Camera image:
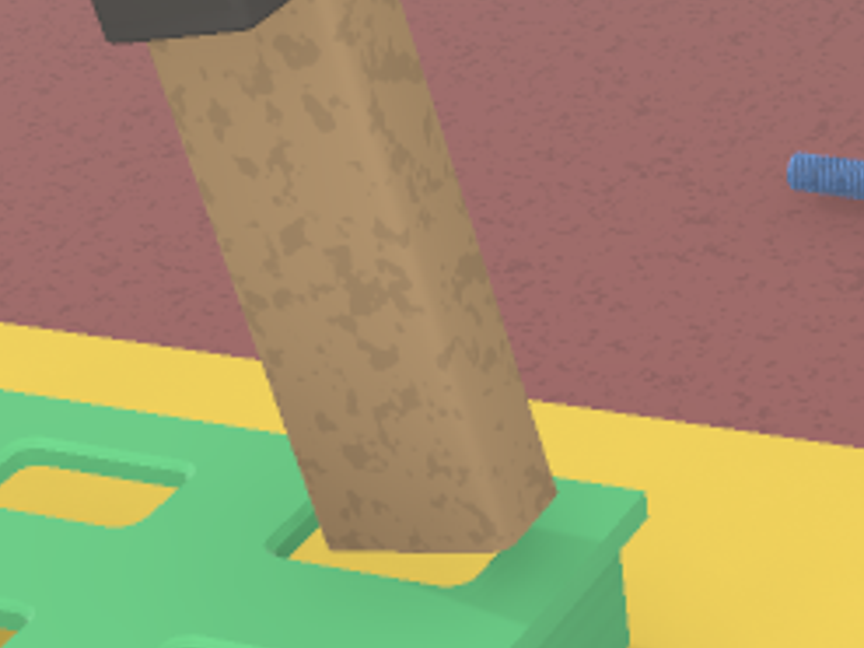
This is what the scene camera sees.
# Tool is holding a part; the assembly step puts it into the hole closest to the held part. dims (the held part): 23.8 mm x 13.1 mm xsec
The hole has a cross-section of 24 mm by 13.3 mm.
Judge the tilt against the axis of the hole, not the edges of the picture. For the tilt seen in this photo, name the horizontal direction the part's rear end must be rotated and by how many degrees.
Right, 10°
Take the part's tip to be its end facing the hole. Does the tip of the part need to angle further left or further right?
Further left
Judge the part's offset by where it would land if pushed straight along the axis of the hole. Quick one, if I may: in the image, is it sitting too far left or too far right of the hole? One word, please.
right
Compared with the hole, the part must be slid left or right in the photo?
Left
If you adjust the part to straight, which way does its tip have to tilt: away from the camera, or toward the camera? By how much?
Away from the camera, 4 degrees
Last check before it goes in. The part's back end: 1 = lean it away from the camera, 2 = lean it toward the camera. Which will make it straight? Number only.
2
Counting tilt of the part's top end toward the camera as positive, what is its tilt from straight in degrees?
-4°
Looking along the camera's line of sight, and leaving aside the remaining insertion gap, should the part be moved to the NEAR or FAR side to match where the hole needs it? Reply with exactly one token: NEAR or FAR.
FAR
